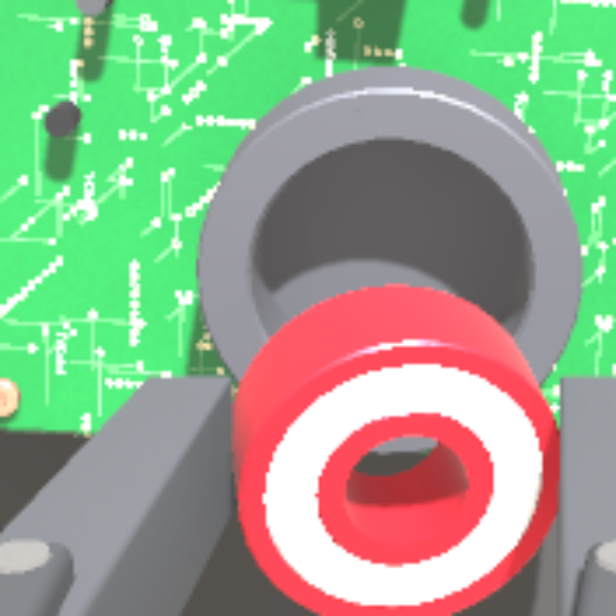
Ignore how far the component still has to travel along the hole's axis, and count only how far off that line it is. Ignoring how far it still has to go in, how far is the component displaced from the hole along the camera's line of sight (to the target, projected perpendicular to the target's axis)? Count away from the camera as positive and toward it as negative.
+8.6 mm
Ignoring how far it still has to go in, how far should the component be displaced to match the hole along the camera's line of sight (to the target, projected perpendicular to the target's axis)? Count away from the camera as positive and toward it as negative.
-8.6 mm
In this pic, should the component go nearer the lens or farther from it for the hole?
Nearer
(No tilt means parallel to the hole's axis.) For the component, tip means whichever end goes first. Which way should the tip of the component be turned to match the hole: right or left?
Right
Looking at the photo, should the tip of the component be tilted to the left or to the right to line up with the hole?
To the right.
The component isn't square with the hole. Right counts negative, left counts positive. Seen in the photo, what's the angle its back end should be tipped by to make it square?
10°
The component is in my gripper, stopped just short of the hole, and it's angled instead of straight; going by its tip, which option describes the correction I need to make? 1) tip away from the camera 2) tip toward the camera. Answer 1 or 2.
1
